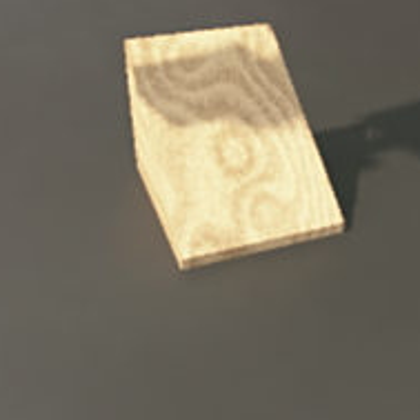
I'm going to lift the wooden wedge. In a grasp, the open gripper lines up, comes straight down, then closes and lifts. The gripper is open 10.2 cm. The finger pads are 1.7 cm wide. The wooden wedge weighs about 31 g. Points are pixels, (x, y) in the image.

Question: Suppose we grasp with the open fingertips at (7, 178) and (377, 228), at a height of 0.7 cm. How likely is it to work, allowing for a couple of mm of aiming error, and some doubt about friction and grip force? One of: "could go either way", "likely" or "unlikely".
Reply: could go either way
